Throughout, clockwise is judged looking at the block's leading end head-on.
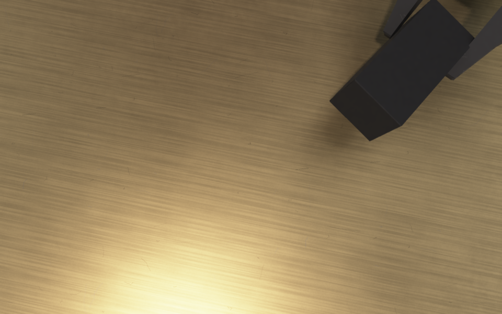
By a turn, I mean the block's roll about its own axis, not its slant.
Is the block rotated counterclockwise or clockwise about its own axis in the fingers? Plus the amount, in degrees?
clockwise, 16°
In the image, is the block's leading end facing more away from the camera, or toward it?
toward
